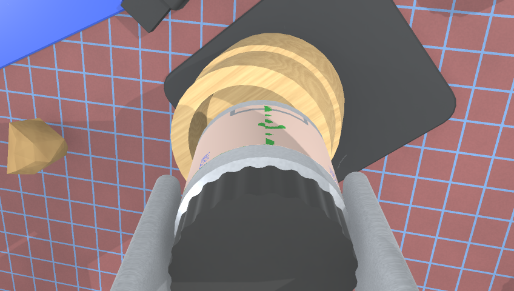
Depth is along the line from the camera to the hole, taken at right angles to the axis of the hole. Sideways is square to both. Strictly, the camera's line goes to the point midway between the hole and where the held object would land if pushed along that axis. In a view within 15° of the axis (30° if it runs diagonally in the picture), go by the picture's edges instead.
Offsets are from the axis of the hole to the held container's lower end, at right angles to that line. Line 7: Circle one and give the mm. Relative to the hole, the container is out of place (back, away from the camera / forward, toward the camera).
Forward, toward the camera, 3.8 mm

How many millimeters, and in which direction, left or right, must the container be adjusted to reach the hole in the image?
5.7 mm, left

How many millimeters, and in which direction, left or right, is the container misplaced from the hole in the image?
5.7 mm, right

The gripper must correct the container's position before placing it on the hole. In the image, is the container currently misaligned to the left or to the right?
To the right

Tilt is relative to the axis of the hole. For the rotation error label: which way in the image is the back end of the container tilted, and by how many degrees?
Right, 11°

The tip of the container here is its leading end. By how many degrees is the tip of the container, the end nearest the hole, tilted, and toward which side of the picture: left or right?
11° to the left

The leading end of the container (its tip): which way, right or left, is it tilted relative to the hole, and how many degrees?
Left, 11°

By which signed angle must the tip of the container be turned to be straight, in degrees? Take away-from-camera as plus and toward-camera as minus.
-5°

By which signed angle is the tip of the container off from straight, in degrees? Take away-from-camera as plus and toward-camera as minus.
+5°
